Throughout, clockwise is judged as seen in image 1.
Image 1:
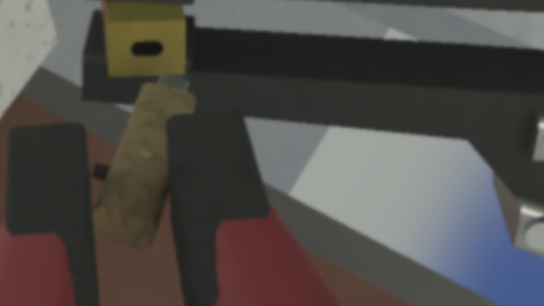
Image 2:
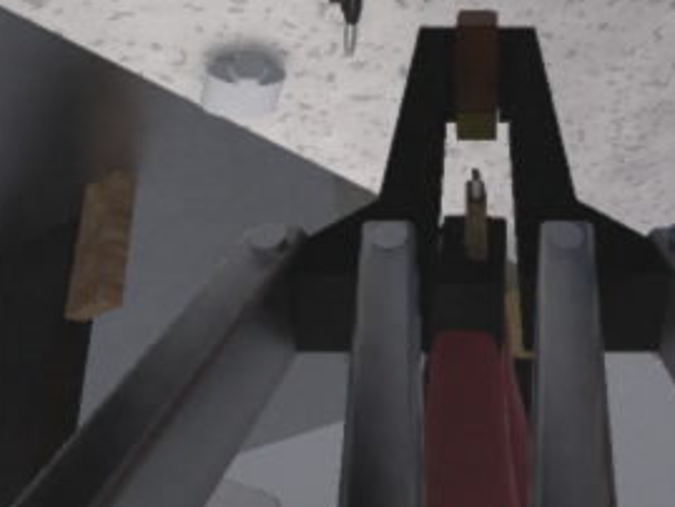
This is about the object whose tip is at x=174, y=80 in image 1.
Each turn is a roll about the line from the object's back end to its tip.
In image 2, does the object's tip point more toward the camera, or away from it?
toward
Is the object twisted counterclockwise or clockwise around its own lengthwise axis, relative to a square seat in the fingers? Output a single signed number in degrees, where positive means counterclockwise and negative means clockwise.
-12
